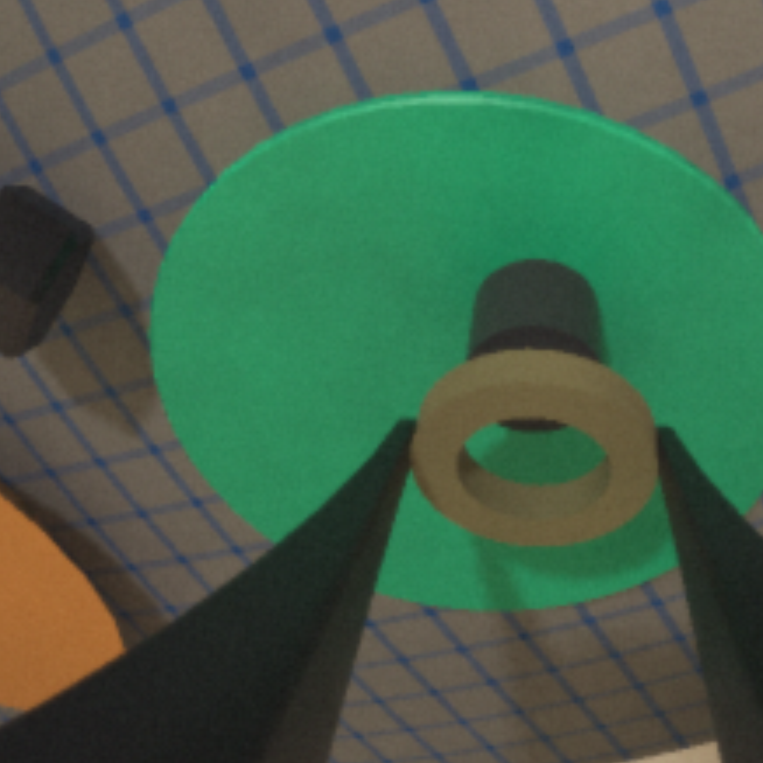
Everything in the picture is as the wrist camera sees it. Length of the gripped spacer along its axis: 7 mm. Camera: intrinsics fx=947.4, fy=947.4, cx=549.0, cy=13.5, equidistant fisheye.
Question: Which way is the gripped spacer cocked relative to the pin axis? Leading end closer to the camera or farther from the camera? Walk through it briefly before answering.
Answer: If it were straight, the gripped spacer would be seen about 42° from end-on
It's seen about 45° from end-on
Its back end leans 45 - 42 = 3° farther from the camera, so its leading end points closer to the camera
So: Closer
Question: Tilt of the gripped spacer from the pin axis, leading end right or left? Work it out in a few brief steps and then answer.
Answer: Leading end at [536, 437]
10 mm back along its center line: [532, 486]
If it were straight, that would be at [535, 483]
The difference has a component of 2.7 px left
At about 7.25 px/mm, that's 2.7 / 7.25 = 0.4 mm
Its back end leans asin(0.4 / 10) = 2° that way, so its leading end points right
So: Right
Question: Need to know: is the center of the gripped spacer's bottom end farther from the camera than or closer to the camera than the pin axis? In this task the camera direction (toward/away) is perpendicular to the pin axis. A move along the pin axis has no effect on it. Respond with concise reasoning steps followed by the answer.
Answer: Leading end at [536, 437], pin at [533, 381]
Gap along the axis ≈ 3.1 mm
Pushed straight on, it lands at [536, 423]
Its miss has a component of 41.7 px farther from the camera
Scale that way ≈ 5.08 px/mm
Offset = 41.7 / 5.08 = 8.2 mm
So: Farther
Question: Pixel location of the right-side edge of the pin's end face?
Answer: [604, 383]
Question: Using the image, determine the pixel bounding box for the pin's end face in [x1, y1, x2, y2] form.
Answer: [463, 325, 603, 432]
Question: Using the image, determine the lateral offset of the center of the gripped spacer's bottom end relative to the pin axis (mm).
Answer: 8.2
